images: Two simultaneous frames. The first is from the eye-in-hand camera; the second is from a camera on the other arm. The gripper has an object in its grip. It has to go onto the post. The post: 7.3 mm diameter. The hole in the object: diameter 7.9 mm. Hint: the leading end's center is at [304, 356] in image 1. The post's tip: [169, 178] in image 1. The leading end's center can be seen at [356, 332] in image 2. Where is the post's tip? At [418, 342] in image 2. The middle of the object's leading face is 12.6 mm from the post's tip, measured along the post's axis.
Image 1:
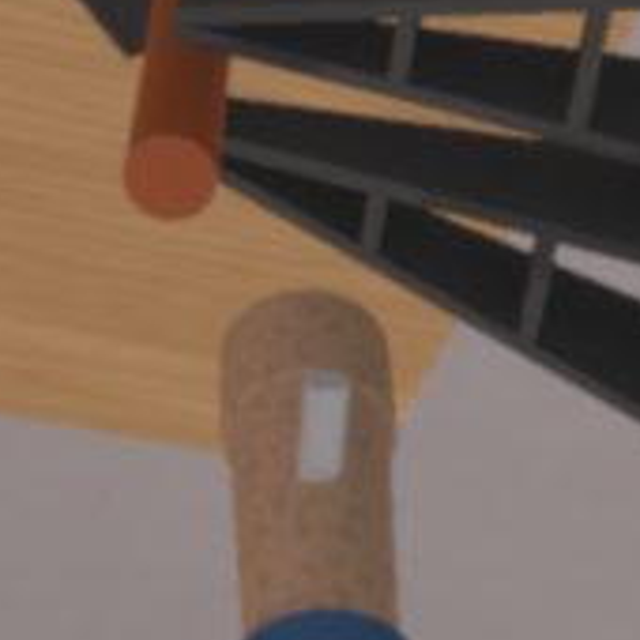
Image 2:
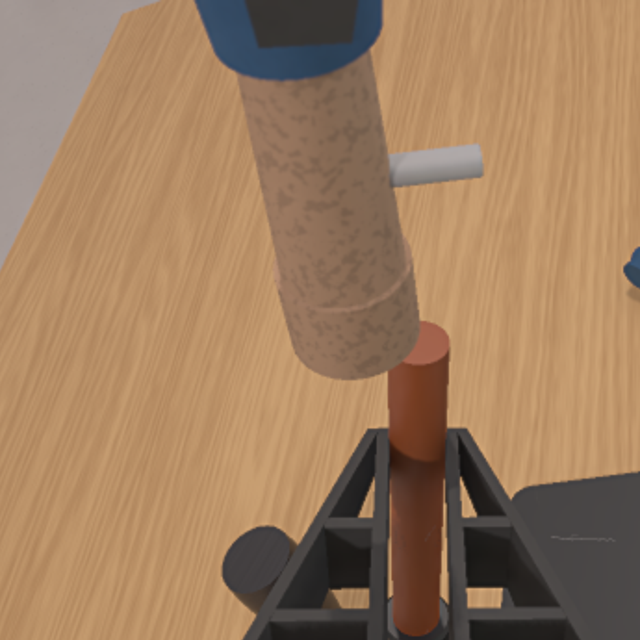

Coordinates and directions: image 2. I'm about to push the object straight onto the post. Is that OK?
No. Tilt the object's rear end 5 degrees right and 4 degrees farther from the camera, pivoting on its leading end. Move the object 7 mm right and 12 mm farther from the camera. Then slide it straight on.
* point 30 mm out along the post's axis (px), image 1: [137, 394]
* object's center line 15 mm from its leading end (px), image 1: [312, 489]
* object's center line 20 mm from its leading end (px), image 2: [325, 172]
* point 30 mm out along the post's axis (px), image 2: [420, 111]
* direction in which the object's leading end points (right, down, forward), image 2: [0.08, 0.59, 0.80]
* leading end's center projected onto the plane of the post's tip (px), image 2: [360, 417]
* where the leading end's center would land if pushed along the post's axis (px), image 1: [308, 270]

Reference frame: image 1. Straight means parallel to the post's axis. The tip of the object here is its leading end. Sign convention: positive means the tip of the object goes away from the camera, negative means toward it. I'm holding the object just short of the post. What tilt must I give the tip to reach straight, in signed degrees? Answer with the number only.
5

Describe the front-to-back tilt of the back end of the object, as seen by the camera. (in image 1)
Leaning away from the camera

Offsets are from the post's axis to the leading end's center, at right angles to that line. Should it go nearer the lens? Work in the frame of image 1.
Yes

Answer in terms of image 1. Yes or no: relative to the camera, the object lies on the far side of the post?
Yes
